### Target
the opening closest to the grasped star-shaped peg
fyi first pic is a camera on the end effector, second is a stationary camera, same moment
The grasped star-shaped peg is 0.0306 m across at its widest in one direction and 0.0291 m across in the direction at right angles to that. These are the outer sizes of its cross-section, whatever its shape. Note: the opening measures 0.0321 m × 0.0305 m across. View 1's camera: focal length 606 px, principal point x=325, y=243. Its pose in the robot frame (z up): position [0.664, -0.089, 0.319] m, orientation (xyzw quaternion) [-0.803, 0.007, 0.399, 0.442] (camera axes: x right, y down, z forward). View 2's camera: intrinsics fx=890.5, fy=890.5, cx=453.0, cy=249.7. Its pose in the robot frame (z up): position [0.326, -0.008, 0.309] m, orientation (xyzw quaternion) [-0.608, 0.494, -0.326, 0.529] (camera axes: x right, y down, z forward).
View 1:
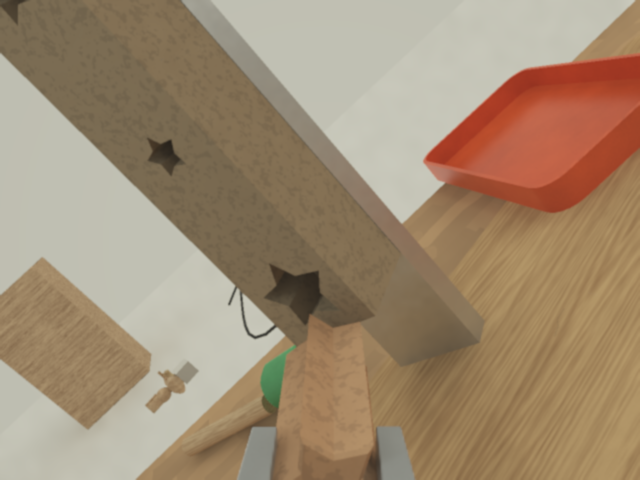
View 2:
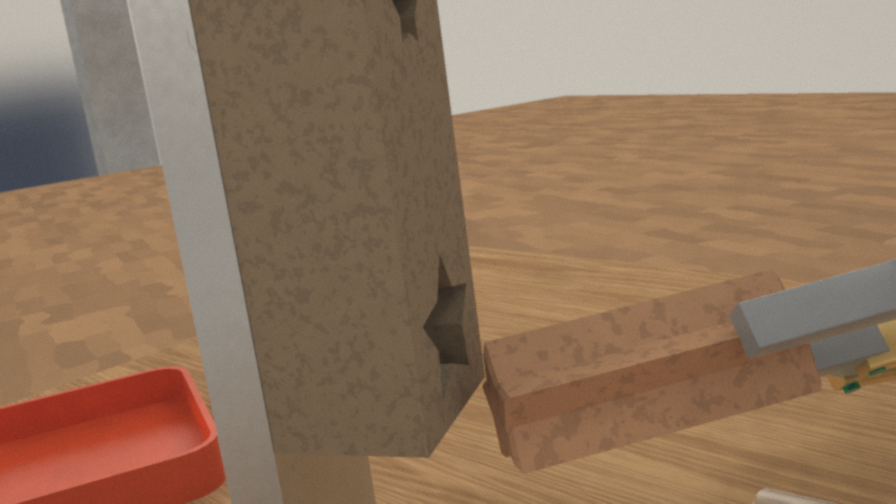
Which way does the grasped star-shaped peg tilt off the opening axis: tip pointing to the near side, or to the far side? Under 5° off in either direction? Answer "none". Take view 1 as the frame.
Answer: far side

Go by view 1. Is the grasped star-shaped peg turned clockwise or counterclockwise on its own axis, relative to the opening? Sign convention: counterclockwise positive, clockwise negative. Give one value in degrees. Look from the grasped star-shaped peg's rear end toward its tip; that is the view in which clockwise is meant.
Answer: -13

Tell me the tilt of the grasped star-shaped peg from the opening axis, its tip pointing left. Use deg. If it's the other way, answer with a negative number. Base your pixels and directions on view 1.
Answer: 10

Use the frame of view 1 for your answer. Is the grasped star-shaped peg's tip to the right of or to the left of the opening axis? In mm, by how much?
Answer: 19.0 mm right

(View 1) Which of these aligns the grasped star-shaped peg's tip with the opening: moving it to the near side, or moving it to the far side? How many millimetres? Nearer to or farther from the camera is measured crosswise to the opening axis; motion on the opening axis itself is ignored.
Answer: 9.5 mm to the near side

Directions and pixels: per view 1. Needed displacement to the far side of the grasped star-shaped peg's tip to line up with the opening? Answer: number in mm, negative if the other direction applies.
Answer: -9.5
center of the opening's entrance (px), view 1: x=299, y=294
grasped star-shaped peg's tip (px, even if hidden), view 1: x=329, y=347
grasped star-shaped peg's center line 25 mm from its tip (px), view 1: x=328, y=383
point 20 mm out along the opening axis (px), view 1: x=277, y=332
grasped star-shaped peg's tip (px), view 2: x=496, y=411
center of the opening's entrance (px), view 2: x=449, y=325
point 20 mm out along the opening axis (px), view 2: x=535, y=323
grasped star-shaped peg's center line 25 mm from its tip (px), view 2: x=599, y=384
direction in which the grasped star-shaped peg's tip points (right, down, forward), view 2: [-0.96, 0.23, -0.15]
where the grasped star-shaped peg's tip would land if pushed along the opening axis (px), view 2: x=461, y=411
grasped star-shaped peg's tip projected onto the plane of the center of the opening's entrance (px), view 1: x=336, y=331

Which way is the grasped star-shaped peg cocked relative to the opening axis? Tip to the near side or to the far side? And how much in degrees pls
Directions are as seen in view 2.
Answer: 26° to the near side

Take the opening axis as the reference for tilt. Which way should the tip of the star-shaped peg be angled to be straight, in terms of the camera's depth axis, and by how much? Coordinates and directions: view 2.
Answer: Away from the camera, 26°

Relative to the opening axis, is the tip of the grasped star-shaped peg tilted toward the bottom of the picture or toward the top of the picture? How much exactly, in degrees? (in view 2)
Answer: 14° down

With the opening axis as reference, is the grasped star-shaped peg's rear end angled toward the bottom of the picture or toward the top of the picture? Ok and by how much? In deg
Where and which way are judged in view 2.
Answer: 14° up
